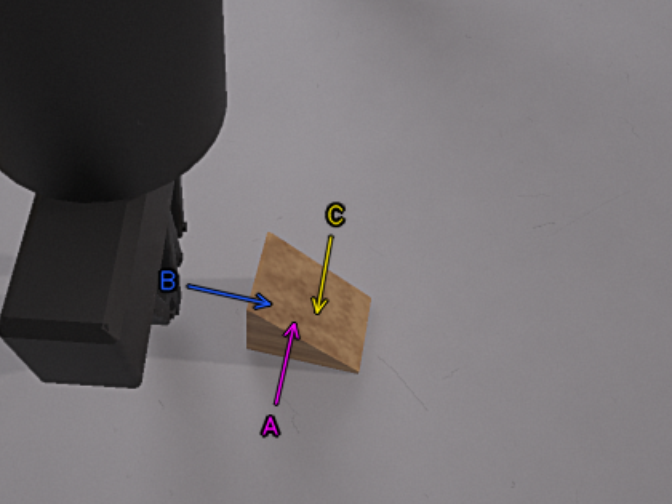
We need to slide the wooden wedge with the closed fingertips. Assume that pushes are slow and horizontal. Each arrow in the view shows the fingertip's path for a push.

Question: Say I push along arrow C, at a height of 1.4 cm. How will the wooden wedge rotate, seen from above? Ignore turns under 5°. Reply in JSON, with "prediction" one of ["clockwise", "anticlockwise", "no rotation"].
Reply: {"prediction": "clockwise"}

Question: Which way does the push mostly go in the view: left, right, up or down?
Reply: down
